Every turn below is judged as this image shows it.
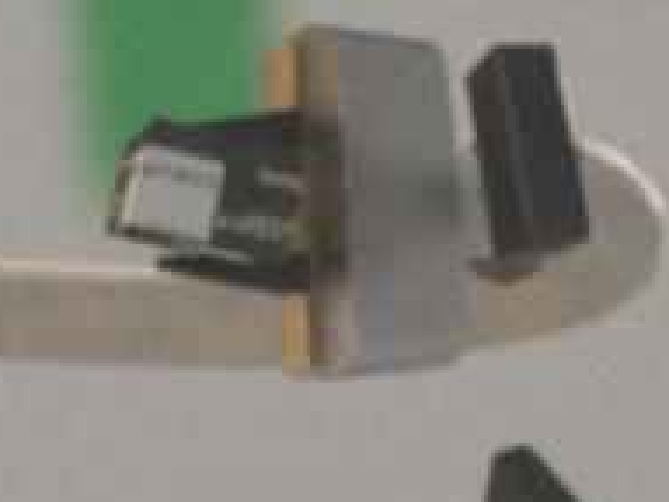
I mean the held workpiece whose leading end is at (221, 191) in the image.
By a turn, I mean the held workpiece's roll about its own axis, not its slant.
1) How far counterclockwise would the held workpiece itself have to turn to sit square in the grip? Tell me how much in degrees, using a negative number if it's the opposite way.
14.3
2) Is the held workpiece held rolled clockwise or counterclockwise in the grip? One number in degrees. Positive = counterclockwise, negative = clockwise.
-14.3
